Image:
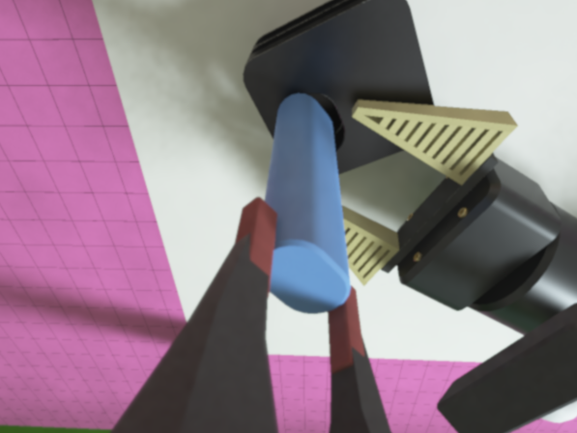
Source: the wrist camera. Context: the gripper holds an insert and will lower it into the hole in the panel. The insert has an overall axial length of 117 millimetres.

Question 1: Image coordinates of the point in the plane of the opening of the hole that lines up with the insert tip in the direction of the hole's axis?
[305, 119]

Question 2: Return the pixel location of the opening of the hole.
[317, 126]

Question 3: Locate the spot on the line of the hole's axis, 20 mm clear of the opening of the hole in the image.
[316, 144]

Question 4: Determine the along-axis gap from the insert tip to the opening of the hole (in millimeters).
2.9

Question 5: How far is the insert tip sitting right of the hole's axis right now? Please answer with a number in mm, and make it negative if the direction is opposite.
-5.9

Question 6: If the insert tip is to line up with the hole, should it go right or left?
Right

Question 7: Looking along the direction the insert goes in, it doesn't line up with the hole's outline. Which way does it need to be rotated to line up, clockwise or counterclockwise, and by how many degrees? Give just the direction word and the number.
clockwise 15

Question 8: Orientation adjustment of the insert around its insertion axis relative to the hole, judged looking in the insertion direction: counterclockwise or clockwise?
clockwise

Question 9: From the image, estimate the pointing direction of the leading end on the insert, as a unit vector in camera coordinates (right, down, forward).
[0.02, -0.65, 0.76]

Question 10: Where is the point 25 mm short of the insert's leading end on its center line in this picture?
[305, 143]

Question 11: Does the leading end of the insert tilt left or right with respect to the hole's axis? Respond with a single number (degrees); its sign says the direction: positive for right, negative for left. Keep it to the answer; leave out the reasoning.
-2

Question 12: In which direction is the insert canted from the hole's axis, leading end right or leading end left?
Left

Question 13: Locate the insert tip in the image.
[305, 122]

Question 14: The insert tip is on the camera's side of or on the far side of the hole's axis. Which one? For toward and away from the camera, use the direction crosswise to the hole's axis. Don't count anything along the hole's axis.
Camera's side

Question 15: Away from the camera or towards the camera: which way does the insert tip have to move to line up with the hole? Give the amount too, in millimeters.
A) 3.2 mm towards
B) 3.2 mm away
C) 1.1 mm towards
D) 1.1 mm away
B

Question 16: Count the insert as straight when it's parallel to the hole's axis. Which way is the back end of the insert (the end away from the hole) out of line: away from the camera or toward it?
Toward it

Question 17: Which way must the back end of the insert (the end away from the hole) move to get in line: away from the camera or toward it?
Away from the camera

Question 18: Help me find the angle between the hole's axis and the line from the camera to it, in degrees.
24
